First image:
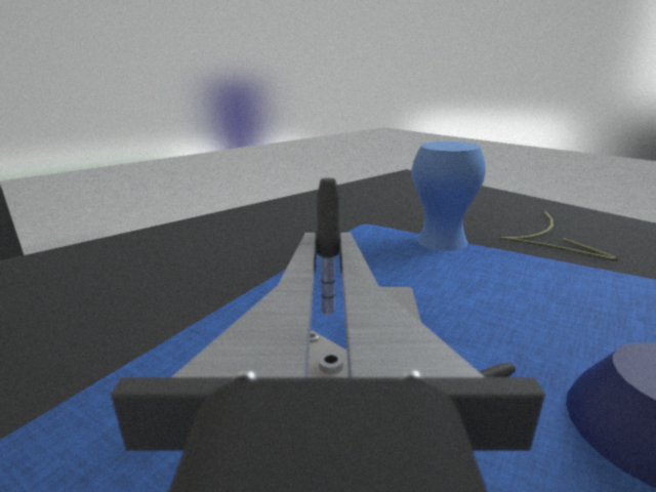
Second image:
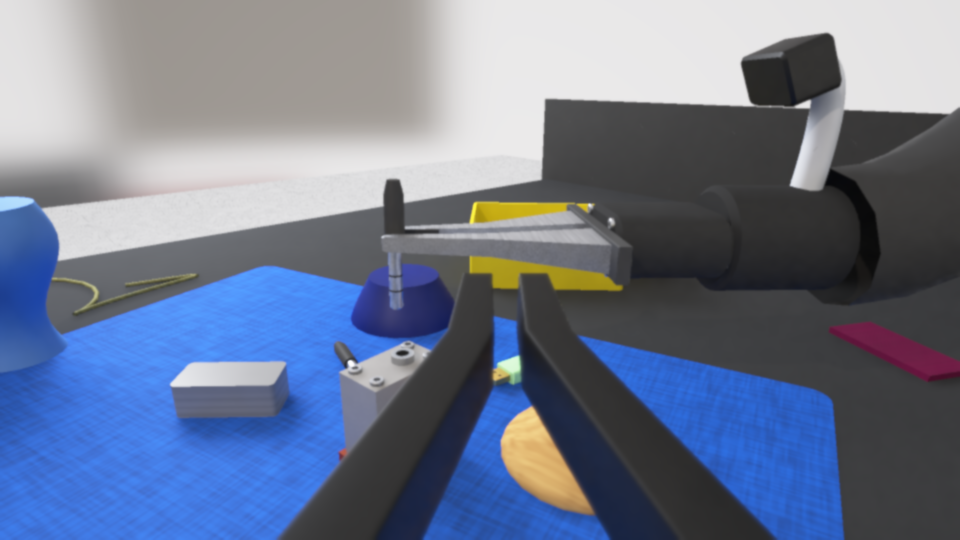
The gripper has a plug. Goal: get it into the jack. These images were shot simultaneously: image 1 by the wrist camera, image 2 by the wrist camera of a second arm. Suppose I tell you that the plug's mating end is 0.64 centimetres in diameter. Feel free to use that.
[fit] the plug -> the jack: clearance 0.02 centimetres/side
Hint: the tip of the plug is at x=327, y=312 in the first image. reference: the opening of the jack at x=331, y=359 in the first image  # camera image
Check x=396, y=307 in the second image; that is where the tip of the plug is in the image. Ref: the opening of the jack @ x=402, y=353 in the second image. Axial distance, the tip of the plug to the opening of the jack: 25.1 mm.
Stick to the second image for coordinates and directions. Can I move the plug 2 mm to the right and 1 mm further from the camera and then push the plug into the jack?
Yes. It's already straight, so go ahead.
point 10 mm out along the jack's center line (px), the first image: x=330, y=341
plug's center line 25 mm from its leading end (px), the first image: x=327, y=263
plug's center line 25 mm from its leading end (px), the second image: x=395, y=258
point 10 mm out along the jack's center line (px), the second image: x=401, y=335
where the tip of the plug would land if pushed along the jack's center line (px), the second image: x=398, y=354
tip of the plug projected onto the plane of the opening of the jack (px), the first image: x=329, y=357
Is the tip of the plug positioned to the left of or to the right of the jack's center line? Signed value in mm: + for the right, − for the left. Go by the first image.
-1
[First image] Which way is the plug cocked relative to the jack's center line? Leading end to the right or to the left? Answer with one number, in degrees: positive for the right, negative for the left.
-1.4
